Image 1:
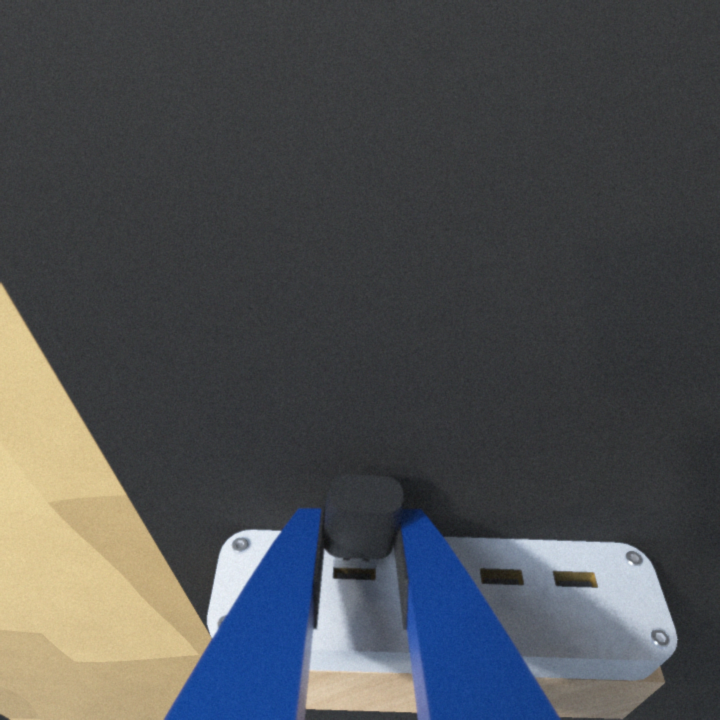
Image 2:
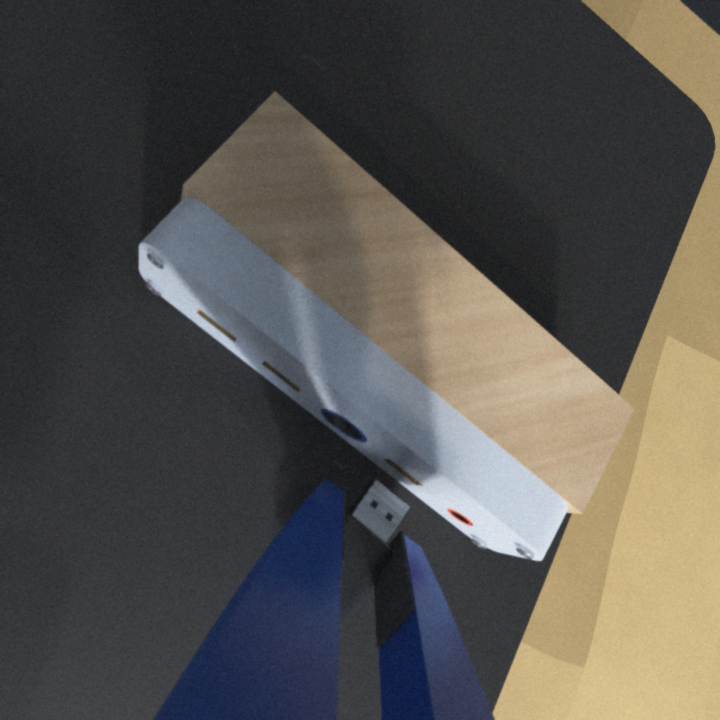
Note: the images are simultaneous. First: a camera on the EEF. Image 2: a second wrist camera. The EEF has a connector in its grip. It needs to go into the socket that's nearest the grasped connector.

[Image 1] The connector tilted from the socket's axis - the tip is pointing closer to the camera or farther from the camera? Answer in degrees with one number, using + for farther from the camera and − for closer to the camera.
2
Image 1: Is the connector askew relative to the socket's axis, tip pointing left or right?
left
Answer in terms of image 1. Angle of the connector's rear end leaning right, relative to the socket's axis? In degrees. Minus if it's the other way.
3
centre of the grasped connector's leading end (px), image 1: (354, 560)
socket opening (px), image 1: (354, 571)
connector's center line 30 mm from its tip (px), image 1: (364, 506)
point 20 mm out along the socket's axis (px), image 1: (356, 536)
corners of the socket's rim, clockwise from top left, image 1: (333, 563), (375, 564), (375, 580), (332, 578)
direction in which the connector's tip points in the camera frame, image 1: [-0.08, 0.68, 0.73]
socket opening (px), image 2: (403, 472)
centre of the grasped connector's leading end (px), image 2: (390, 493)
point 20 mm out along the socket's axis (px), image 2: (363, 535)
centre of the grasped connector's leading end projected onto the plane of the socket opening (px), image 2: (403, 472)
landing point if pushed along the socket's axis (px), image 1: (354, 571)
